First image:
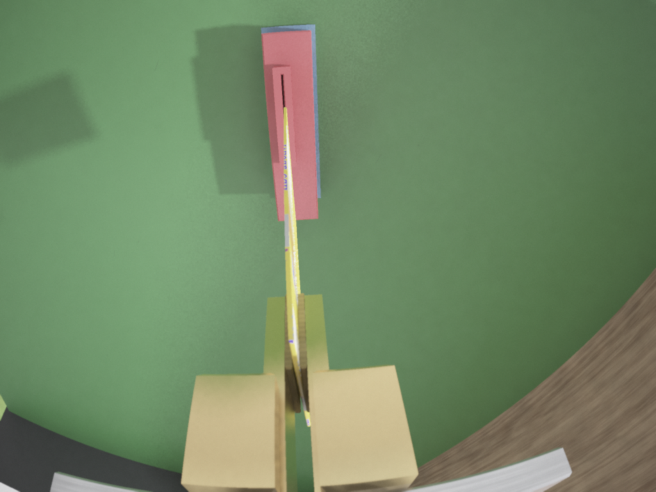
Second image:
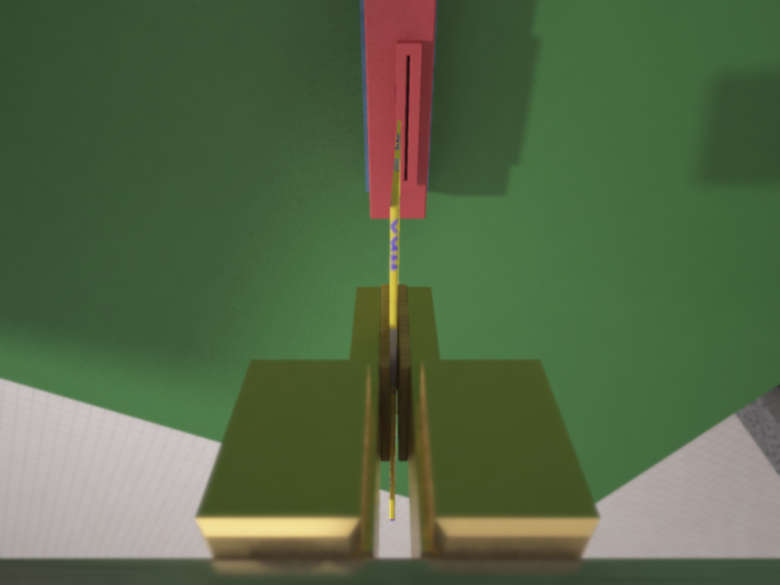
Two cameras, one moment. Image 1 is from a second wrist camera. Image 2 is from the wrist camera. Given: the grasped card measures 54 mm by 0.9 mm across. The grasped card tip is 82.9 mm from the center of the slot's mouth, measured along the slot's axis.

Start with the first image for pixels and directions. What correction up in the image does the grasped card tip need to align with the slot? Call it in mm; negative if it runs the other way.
-1
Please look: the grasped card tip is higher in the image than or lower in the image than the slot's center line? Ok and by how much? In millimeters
Higher, 1 mm
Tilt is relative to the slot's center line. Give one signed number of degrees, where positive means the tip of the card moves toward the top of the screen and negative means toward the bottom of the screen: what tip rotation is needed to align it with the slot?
-11
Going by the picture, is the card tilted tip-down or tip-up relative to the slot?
tip-up
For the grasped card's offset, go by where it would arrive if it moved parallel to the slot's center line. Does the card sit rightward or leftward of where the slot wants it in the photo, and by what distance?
Rightward, 5 mm
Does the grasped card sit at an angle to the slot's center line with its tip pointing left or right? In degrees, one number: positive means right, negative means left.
-2
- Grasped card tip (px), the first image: (290, 171)
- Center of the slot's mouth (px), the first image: (284, 119)
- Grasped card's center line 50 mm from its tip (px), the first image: (294, 273)
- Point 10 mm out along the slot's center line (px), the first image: (284, 123)
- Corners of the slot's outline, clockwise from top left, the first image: (280, 76), (283, 76), (288, 159), (286, 159)
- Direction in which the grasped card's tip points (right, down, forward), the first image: [-0.10, -0.72, 0.69]
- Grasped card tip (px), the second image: (398, 213)
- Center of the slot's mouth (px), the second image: (407, 123)
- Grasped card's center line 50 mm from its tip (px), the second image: (396, 284)
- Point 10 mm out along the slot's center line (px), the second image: (407, 131)
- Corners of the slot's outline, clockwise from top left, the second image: (407, 58), (410, 58), (407, 179), (404, 179)
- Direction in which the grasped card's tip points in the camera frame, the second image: [0.02, -0.44, 0.90]
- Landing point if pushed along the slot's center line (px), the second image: (395, 124)
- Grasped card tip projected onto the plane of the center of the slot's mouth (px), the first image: (293, 117)
